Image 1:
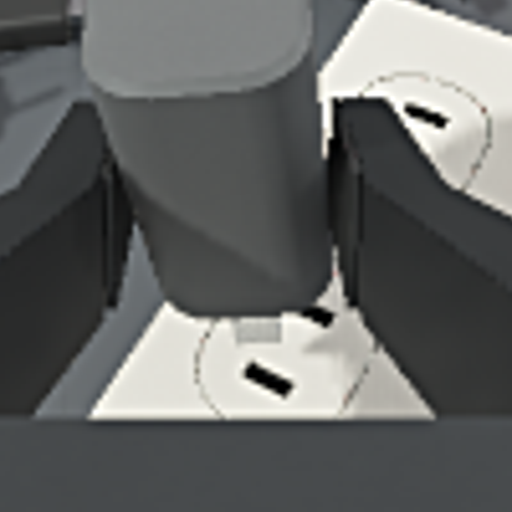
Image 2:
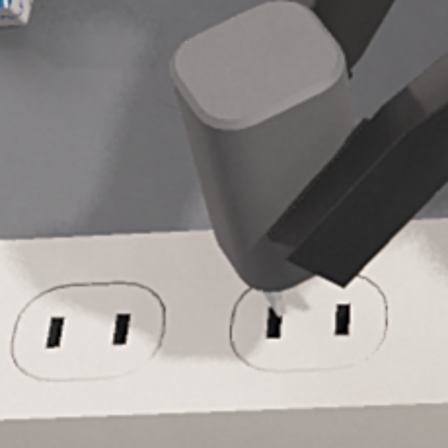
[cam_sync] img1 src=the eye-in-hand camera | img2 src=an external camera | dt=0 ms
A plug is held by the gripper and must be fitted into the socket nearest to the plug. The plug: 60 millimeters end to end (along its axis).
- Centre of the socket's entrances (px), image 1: [288, 344]
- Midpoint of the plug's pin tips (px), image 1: [258, 298]
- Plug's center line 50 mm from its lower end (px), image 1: [208, 57]
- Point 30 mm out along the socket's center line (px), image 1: [284, 239]
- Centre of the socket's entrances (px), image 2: [308, 321]
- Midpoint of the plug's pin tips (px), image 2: [306, 288]
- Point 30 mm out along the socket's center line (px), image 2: [285, 212]
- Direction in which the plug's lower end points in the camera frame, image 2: [0.13, 0.61, 0.78]
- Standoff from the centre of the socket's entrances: 14 mm
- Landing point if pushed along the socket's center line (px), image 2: [316, 336]
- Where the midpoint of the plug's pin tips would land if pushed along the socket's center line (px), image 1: [262, 342]

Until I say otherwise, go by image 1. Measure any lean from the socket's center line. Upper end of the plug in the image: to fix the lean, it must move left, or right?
right

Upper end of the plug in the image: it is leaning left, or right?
left

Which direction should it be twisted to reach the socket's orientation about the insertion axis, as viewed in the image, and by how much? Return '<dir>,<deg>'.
clockwise,30

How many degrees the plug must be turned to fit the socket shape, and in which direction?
30° clockwise

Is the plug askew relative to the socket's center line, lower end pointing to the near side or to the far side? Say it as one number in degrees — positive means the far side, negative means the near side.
-2

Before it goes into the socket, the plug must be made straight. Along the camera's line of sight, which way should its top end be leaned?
Toward the camera

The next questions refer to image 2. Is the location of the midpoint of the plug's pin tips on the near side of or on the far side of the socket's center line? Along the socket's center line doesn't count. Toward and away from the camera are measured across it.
Near side
